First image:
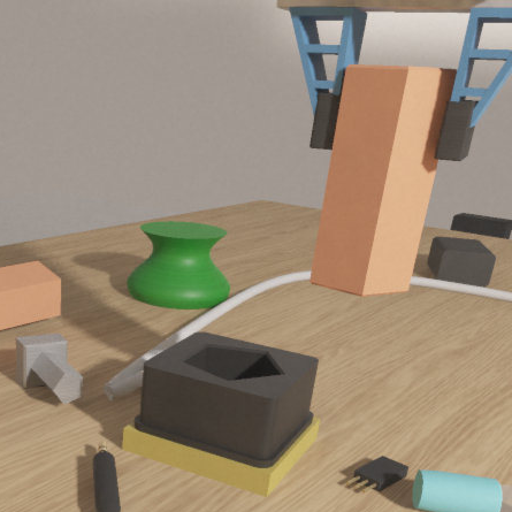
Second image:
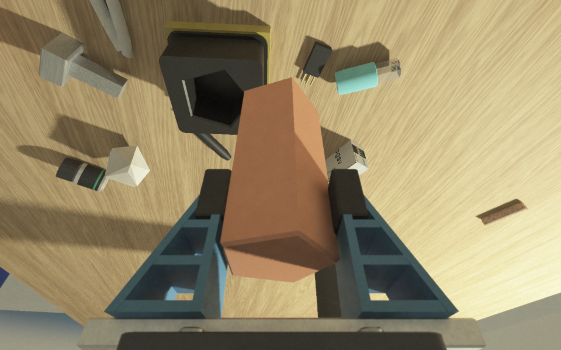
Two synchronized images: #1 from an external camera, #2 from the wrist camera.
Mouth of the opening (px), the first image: (232, 361)
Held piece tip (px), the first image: (356, 284)
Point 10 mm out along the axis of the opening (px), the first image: (236, 337)
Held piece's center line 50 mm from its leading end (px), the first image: (384, 144)
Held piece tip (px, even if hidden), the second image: (278, 110)
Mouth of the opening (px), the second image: (216, 100)
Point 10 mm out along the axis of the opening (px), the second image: (213, 110)
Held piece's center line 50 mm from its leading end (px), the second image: (277, 195)
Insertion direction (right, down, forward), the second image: [0.00, -0.75, 0.66]
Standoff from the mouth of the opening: 34.2 mm
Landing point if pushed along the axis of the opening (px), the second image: (279, 73)
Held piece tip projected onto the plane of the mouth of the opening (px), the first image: (339, 368)
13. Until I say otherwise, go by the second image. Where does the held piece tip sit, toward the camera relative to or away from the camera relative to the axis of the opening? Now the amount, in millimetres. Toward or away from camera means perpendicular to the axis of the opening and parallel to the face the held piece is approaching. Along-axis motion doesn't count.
Toward, 26.3 mm
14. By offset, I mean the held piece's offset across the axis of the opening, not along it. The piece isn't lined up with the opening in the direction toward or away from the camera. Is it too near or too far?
Too near
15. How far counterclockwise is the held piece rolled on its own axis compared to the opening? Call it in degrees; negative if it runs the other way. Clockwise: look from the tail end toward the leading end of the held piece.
+3
